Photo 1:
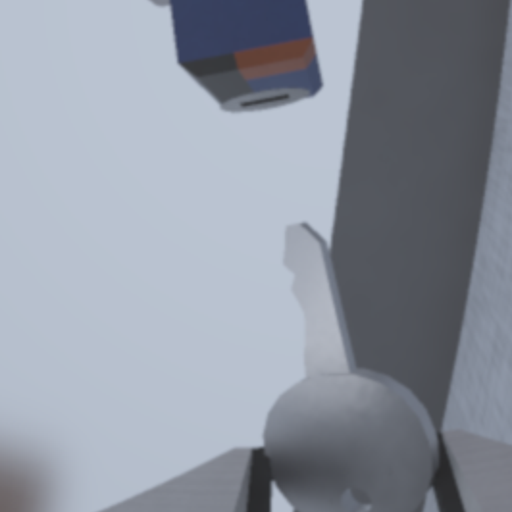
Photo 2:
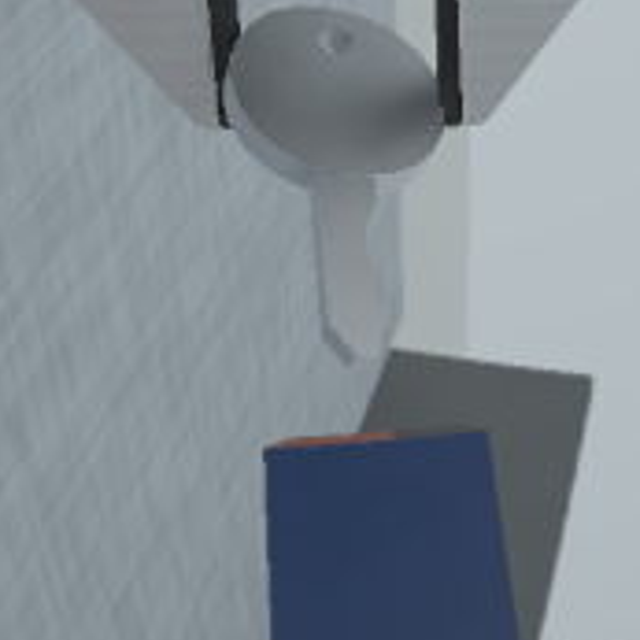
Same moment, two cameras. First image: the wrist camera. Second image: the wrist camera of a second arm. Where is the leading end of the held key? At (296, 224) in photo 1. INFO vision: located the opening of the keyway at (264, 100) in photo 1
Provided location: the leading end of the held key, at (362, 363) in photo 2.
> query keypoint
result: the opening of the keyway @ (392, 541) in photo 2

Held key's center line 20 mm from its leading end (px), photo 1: (330, 373)
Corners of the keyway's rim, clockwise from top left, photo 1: (239, 103), (288, 93), (290, 97), (242, 106)
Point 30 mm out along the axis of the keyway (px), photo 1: (307, 322)
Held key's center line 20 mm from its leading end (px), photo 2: (343, 183)
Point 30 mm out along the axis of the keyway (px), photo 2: (365, 249)
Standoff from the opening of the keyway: 17 mm
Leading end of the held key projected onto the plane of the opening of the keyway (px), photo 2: (378, 539)
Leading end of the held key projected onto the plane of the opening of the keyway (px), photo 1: (272, 97)
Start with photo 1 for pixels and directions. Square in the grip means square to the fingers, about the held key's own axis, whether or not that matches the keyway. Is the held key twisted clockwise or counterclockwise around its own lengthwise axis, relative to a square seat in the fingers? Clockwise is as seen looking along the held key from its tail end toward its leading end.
Counterclockwise
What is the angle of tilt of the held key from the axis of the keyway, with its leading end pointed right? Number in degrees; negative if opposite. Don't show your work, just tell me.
-1
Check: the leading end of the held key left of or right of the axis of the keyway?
Right
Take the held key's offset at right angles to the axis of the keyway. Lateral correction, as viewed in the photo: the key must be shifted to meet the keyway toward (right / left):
Left
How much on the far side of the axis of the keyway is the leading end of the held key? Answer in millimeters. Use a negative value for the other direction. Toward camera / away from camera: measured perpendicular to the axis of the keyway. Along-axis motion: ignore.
-1
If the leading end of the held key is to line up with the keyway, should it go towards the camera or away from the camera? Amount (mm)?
1 mm away
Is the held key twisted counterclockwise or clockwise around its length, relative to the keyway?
Counterclockwise
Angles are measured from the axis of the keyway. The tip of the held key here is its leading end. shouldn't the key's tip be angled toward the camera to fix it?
yes
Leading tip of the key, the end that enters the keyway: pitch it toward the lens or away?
Toward the lens
